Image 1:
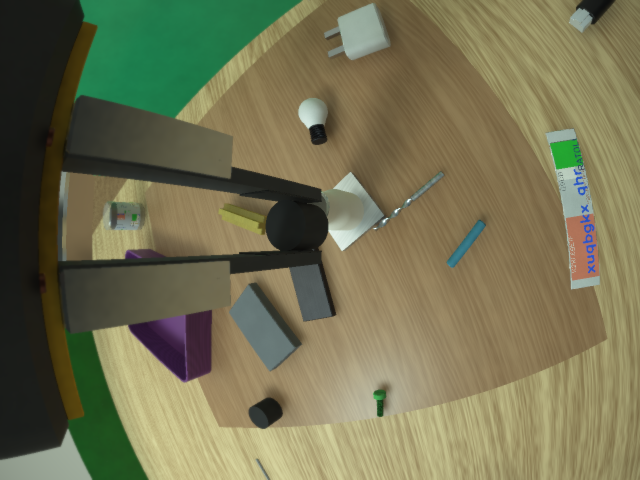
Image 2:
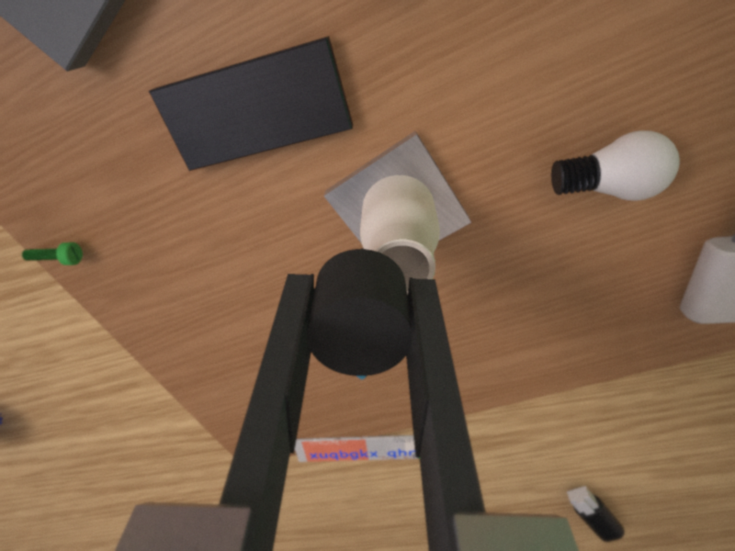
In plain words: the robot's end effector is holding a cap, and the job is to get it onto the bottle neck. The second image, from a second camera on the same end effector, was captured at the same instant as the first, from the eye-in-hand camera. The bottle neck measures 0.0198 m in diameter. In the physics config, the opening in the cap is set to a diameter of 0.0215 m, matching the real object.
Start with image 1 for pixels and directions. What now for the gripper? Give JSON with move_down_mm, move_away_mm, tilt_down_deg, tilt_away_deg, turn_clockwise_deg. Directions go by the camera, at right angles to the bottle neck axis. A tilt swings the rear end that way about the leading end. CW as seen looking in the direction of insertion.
{"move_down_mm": -11.3, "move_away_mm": 2.6, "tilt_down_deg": 2, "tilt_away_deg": 0, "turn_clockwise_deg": 0}
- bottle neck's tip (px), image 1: (314, 207)
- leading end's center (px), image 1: (309, 227)
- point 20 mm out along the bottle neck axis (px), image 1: (293, 204)
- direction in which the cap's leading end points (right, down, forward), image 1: [0.53, 0.01, 0.85]
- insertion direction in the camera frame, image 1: [0.53, -0.02, 0.85]
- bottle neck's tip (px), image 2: (401, 269)
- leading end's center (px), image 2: (361, 286)
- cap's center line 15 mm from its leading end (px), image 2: (360, 321)
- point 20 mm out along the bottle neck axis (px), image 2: (404, 312)
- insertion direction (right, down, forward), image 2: [0.03, -0.56, 0.83]
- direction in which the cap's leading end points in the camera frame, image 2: [0.00, -0.56, 0.83]
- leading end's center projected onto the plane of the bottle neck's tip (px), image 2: (362, 271)
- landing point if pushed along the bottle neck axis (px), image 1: (316, 227)
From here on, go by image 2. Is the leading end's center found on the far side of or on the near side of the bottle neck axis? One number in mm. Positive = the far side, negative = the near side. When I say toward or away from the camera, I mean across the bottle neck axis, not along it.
0.9
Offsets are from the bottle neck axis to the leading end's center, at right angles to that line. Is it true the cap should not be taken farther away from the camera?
Yes
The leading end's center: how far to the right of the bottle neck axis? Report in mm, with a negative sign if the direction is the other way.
-11.6
